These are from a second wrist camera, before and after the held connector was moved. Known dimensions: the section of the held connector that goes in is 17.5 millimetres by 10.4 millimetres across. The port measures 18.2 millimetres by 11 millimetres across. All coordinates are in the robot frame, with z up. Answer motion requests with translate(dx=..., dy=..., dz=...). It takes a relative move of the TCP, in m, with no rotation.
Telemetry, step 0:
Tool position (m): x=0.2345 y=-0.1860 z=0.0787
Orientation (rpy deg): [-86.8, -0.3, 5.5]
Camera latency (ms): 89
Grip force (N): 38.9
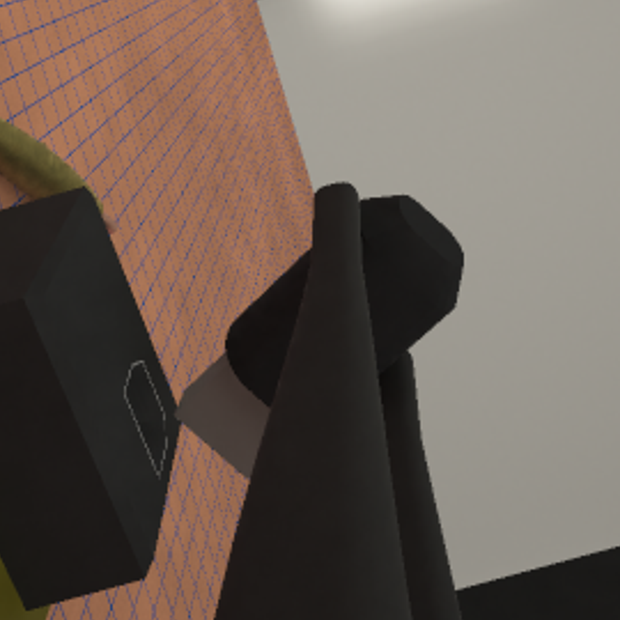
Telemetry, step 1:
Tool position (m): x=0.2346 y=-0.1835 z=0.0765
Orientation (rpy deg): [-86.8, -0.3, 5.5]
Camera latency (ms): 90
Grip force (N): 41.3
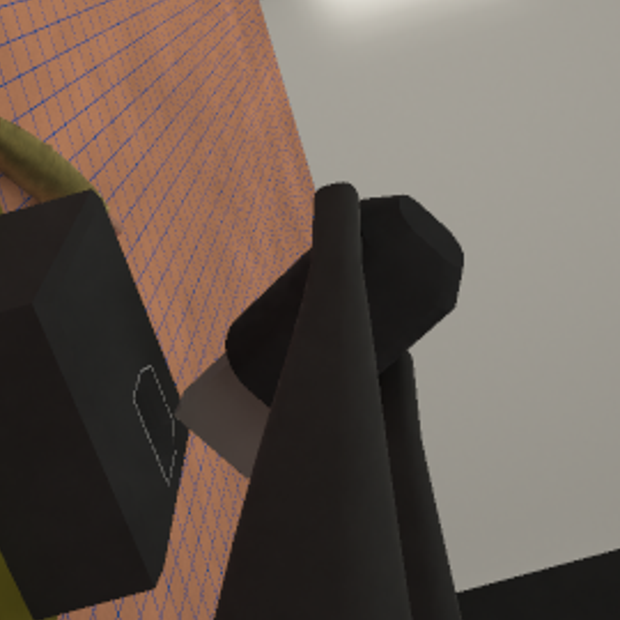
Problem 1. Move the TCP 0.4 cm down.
translate(dx=0.0000, dy=0.0000, dz=-0.0040)
